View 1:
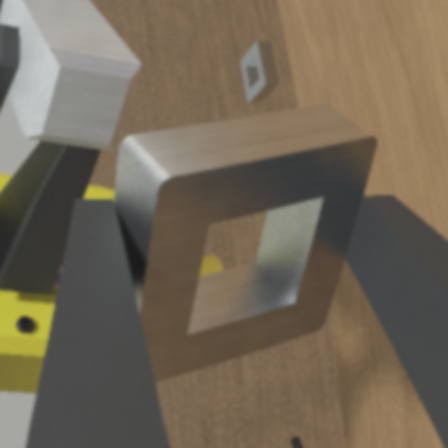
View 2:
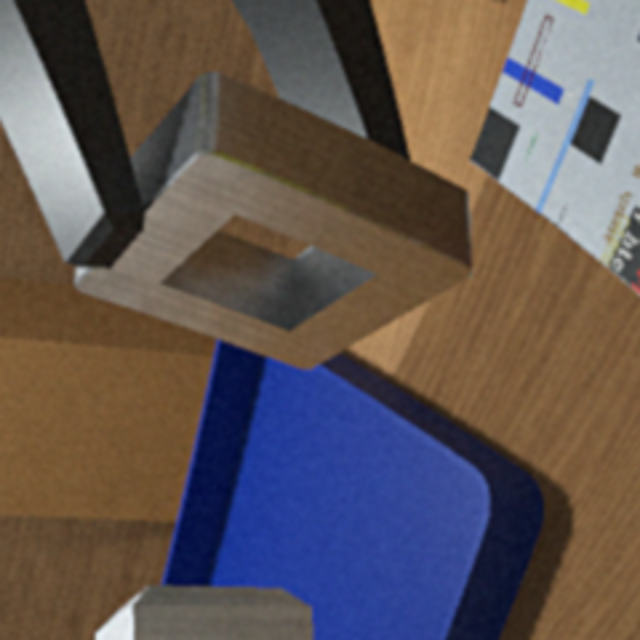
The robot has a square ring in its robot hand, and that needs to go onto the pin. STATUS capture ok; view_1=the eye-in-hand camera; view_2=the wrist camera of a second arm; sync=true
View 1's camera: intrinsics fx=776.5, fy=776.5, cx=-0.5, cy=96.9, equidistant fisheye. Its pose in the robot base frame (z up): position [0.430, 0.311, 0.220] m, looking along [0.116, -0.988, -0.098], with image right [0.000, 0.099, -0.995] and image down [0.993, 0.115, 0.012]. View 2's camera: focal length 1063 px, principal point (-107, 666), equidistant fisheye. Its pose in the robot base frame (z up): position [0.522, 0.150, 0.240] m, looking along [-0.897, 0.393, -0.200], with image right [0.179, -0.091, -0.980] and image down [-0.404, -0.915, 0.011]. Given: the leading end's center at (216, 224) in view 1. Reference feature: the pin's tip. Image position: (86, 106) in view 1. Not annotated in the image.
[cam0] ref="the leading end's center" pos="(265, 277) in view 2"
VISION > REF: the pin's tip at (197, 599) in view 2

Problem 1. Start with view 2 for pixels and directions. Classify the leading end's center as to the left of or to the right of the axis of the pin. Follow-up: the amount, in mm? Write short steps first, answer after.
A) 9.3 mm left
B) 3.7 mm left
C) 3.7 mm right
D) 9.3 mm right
Leading end at (265, 277), pin at (197, 599)
Gap along the axis ≈ 33.1 mm
Pushed straight on, it lands at (296, 600)
Its miss has a component of 99.6 px to the right
Scale that way ≈ 10.75 px/mm
Offset = 99.6 / 10.75 = 9.3 mm
Final answer: D
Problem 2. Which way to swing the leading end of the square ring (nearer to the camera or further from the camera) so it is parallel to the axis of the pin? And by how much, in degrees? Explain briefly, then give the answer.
Leading end at (265, 277)
10 mm back along its center line: (269, 198)
If it were straight, that would be at (252, 194)
The difference has a component of 3.3 px further from the camera
At about 4.86 px/mm, that's 3.3 / 4.86 = 0.7 mm
Its rear end leans asin(0.7 / 10) = 4° that way, so its leading end points nearer to the camera
Final answer: Further, 4°
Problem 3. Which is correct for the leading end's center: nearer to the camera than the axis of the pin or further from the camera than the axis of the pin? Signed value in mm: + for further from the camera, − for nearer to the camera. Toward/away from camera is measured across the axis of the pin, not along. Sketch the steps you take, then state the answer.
View 2: leading end at (265, 277), pin at (197, 599)
View 1: leading end at (216, 224), pin at (86, 106)
Let g be the gap along the axis, d the offset away from view 2's camera, and s the offset to the right in view 2
s ≈ 9.3 mm
In view 2 it looks 32.1 mm out along the axis: 0.98 g - 0.18 d + 0.01 s = 32.1
In view 1 it looks 7.3 mm across the axis (right is positive): 0.88 d + 0.48 s = 7.3
Solving: g = 33.3 mm, d = 3.2 mm
Final answer: 3.2
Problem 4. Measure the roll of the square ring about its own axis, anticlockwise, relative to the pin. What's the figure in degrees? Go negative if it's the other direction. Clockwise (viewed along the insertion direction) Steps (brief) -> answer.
Across its leading end, its midline runs from (128, 226) to (385, 327)
Matched to the pin, that would run from (117, 243) to (402, 315)
So it's rolled about 13° anticlockwise
Final answer: 13
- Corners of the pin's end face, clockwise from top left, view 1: (60, 66), (130, 78), (110, 144), (41, 134)
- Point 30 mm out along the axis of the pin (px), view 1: (139, 204)
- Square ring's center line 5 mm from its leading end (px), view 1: (236, 246)
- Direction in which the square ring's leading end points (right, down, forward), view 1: [-0.30, -0.42, 0.86]
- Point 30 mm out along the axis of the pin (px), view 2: (175, 298)
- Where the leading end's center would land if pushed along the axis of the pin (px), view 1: (142, 115)
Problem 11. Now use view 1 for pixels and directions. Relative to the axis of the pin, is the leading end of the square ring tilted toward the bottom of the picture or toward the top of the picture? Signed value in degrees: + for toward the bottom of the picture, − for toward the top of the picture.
-2
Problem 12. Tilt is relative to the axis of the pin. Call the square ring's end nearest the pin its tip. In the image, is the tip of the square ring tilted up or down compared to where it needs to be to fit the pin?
up
